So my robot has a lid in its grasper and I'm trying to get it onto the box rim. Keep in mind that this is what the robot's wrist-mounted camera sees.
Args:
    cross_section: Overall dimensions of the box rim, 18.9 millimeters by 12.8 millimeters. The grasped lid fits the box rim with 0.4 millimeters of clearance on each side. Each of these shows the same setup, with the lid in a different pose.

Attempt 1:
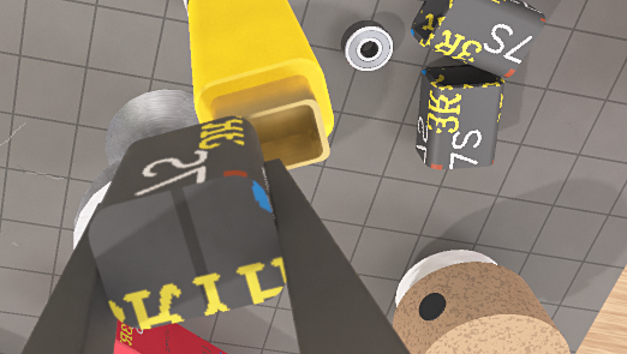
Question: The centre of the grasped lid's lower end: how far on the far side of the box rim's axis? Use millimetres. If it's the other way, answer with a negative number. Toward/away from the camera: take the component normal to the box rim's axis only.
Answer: 1.4

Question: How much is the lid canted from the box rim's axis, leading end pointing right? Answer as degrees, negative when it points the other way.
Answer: 2

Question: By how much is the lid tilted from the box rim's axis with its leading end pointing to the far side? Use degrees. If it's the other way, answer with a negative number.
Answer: 14
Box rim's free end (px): (272, 141)
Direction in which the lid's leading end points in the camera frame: [0.06, -0.17, 0.98]
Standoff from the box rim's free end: 4.8 mm

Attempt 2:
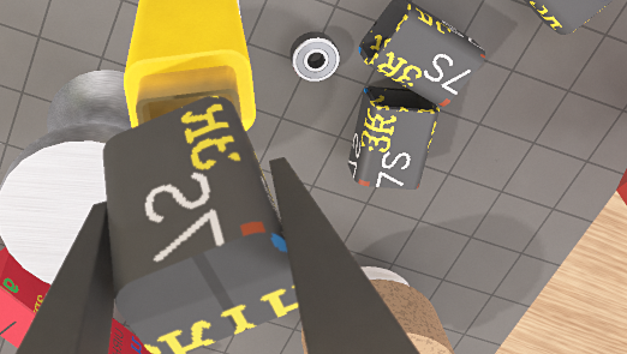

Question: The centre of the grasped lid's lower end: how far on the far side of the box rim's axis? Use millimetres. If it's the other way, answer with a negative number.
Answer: 0.2

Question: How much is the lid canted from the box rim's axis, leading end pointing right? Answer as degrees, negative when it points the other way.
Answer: -9

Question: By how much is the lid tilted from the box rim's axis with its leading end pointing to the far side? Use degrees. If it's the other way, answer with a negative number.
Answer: -8
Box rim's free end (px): (190, 125)
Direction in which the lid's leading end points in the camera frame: [-0.15, -0.52, 0.84]
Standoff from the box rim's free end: 9.2 mm

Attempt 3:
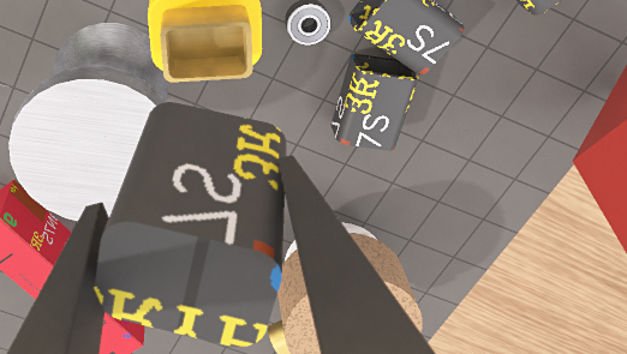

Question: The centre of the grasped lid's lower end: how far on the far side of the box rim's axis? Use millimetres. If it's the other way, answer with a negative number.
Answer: 5.3

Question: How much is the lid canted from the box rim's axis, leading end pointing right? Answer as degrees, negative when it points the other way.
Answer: 9

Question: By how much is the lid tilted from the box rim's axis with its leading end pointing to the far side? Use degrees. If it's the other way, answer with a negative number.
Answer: -1
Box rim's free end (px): (206, 52)
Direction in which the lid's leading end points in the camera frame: [0.15, -0.45, 0.88]
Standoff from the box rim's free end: 31.2 mm
